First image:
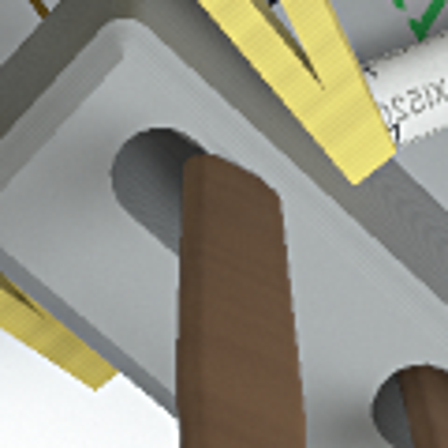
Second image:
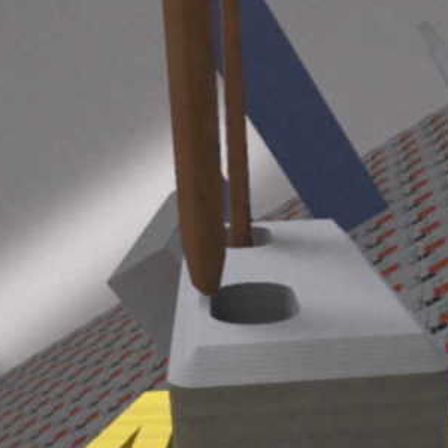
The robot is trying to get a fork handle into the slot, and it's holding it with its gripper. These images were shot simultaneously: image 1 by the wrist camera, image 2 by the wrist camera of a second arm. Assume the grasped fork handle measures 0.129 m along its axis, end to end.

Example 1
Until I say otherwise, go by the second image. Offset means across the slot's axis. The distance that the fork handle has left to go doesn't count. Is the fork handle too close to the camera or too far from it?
Too far

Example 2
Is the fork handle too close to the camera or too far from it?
Too far

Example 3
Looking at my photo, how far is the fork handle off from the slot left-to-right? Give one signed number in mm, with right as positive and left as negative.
-4.4 mm

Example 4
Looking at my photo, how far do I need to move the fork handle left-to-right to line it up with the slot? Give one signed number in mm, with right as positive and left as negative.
+4.4 mm
